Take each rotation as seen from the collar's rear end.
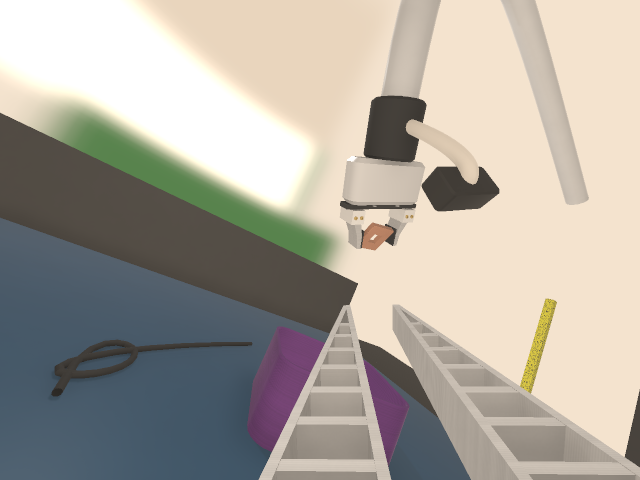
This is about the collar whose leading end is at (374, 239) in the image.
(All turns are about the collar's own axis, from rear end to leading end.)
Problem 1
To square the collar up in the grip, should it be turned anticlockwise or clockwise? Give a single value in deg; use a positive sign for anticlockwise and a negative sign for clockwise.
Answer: -18

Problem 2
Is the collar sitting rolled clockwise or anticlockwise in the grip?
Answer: Anticlockwise
